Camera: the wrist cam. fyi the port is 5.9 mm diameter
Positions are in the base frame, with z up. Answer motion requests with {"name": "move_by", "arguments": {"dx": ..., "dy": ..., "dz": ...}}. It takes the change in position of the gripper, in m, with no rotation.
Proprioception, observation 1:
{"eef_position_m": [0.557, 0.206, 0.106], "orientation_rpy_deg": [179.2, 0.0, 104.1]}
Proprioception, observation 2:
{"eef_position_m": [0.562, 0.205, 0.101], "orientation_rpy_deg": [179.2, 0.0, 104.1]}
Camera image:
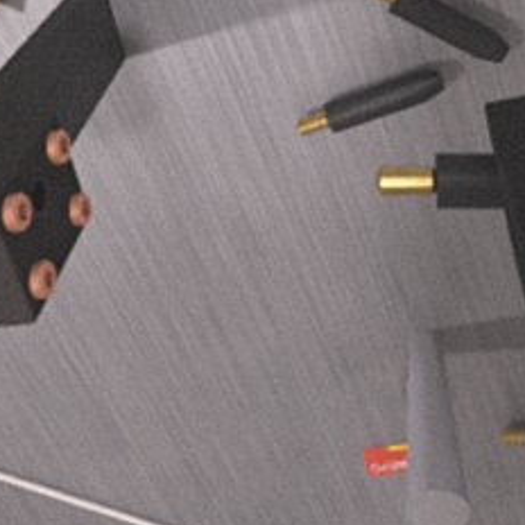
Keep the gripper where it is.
{"name": "move_by", "arguments": {"dx": 0.000, "dy": 0.000, "dz": 0.000}}
